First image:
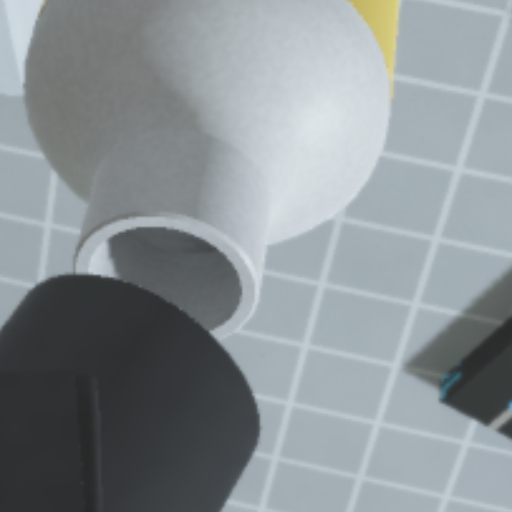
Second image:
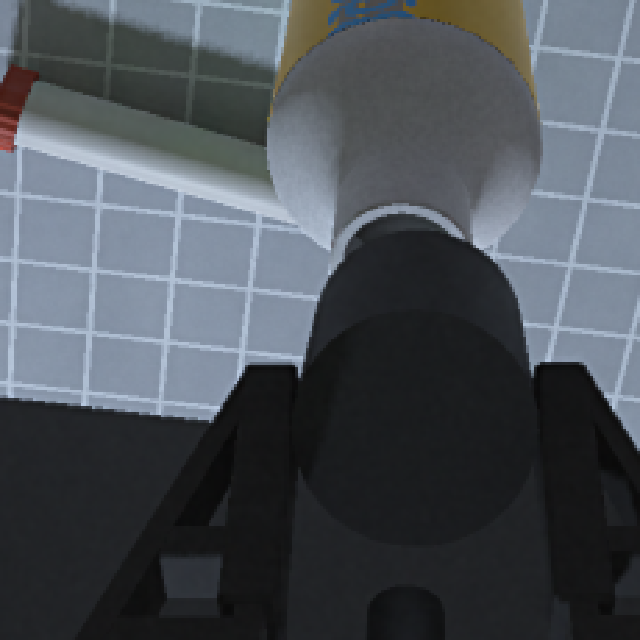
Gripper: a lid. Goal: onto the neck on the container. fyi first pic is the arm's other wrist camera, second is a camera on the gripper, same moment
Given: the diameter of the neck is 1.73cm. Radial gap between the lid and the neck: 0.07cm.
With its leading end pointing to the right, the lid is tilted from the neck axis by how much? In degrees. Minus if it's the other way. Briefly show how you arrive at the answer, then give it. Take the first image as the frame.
Leading end at [136, 376]
10 mm back along its center line: [80, 462]
If it were straight, that would be at [115, 471]
The difference has a component of 36.9 px to the left
At about 12.37 px/mm, that's 36.9 / 12.37 = 3.0 mm
Its tail end leans asin(3.0 / 10) = 17° that way, so its leading end points to the right
So: 17
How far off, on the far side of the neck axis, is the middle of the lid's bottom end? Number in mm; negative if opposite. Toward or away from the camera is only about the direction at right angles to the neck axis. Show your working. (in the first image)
The first image: leading end at [136, 376], neck at [164, 282]
The second image: leading end at [418, 330], neck at [401, 263]
Let g be the gap along the axis, d the offset away from the first image's camera, and s the offset to the right in the first image
s ≈ -0.7 mm
In the first image it looks 8.2 mm out along the axis: 0.73 g + 0.68 d = 8.2
In the second image it looks 2.0 mm across the axis (right is positive): -0.99 d - 0.14 s = 2.0
Solving: g = 13.0 mm, d = -1.9 mm
So: -1.9
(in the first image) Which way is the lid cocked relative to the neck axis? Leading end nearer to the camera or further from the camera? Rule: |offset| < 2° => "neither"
Nearer
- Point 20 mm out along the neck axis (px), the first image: [127, 458]
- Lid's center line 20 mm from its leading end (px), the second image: [415, 406]
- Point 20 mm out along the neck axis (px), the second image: [399, 376]
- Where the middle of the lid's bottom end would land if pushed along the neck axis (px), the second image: [418, 260]
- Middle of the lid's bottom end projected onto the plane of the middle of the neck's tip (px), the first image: [159, 267]
